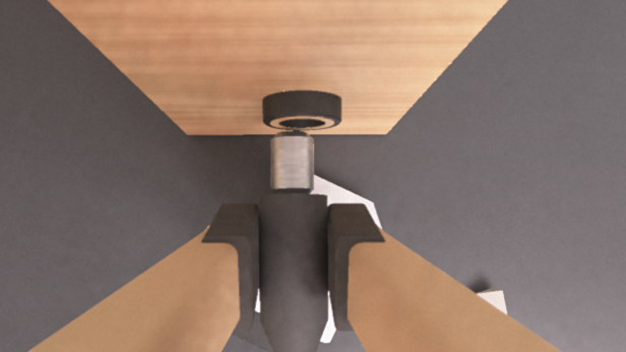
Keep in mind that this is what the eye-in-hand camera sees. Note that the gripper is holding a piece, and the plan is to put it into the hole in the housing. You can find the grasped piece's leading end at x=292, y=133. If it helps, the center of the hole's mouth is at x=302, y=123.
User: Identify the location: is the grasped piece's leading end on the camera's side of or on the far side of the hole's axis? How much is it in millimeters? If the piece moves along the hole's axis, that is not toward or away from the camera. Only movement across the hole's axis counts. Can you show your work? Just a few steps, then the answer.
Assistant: Tip at x=292, y=133, hole at x=302, y=123
Gap along the axis ≈ 1.5 mm
Pushed straight in, it lands at x=291, y=126
Its miss has a component of 3.4 px away from the camera
Scale that way ≈ 0.92 px/mm
Offset = 3.4 / 0.92 = 3.7 mm
Answer: 3.7 mm to the far side
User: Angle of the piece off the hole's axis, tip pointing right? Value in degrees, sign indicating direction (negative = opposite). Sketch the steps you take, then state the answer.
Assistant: Tip at x=292, y=133
30 mm back along its center line: x=293, y=266
If it were straight, that would be at x=292, y=267
The difference has a component of 1.2 px right
At about 4.41 px/mm, that's 1.2 / 4.41 = 0.3 mm
Its back end leans asin(0.3 / 30) = 1° that way, so its tip points left
Answer: -1
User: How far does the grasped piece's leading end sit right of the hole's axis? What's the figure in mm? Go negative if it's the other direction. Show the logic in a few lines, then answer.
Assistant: Tip at x=292, y=133, hole at x=302, y=123
Gap along the axis ≈ 1.5 mm
Pushed straight in, it lands at x=291, y=126
Its miss has a component of 10.2 px left
Scale that way ≈ 4.52 px/mm
Offset = 10.2 / 4.52 = 2.3 mm
Answer: -2.3
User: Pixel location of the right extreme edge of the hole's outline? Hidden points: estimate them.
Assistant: x=325, y=123
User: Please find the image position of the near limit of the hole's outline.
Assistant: x=302, y=118
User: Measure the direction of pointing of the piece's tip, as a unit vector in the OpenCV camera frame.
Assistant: [-0.01, -1.00, -0.04]
